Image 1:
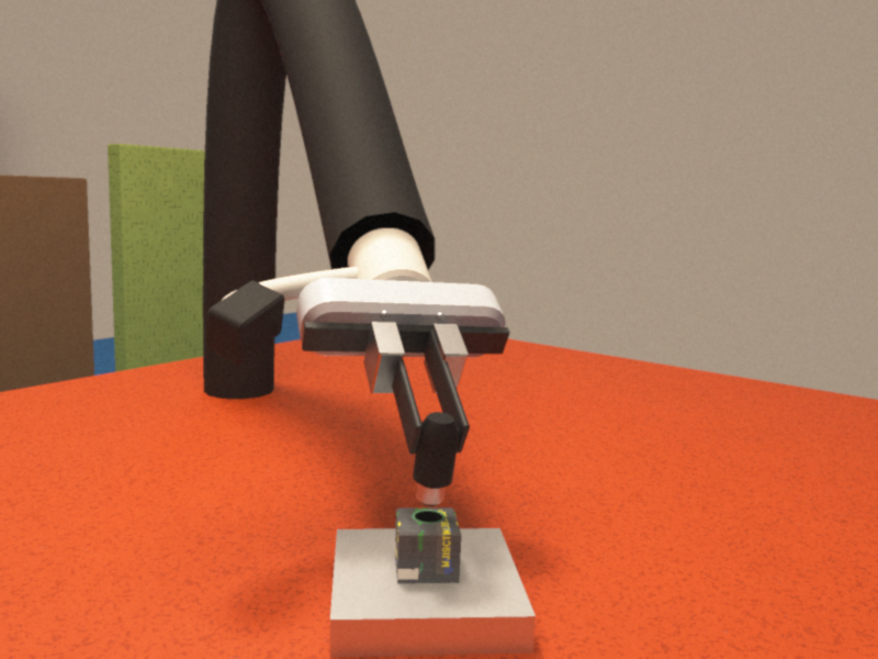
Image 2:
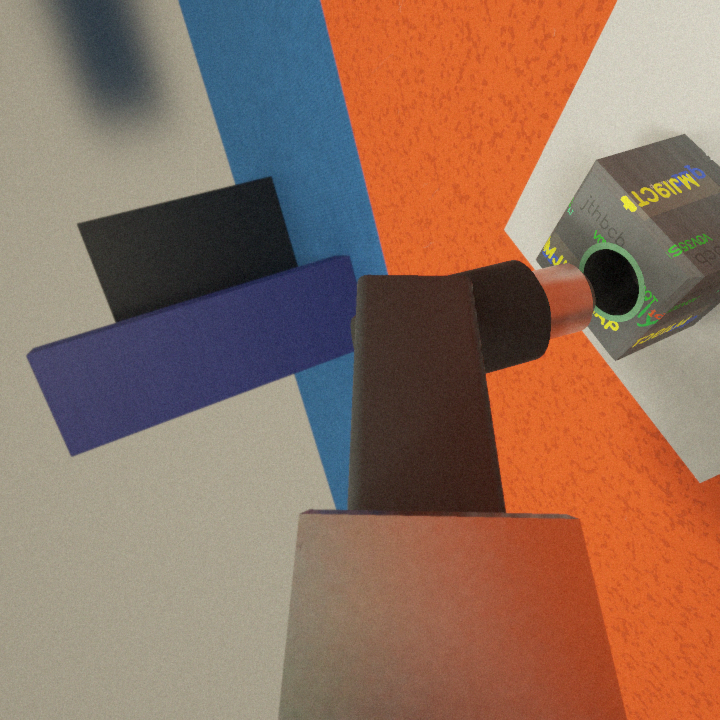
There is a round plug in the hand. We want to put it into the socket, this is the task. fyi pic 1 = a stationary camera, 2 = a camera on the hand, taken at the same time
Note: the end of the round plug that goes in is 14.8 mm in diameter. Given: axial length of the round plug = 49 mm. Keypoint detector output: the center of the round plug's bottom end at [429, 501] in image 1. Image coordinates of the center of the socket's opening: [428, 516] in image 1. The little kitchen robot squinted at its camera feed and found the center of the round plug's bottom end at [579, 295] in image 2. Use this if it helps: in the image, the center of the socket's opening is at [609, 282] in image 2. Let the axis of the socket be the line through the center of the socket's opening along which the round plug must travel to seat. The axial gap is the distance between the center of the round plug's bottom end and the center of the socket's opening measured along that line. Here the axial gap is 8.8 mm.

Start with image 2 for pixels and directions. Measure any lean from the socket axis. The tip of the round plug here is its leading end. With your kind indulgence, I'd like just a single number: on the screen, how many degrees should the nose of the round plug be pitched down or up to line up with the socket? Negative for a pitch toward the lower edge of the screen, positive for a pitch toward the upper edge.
+6°
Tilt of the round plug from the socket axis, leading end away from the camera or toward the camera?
Toward
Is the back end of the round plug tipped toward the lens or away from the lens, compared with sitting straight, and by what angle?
Away from the lens, 7°
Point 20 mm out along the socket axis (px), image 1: [430, 481]
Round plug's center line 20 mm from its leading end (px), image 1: [433, 467]
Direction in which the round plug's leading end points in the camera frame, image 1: [-0.12, 0.94, 0.31]
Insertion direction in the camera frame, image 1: [-0.04, 0.98, 0.17]
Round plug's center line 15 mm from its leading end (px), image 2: [516, 311]
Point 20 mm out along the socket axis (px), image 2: [538, 311]
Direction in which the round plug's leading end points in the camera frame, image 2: [0.95, -0.25, 0.20]
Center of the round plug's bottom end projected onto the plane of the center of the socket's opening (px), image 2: [610, 283]
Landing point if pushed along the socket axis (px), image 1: [428, 516]
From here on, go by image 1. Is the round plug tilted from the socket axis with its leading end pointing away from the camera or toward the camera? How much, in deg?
8° away
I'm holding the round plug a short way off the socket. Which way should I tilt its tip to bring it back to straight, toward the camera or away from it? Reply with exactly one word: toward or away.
toward
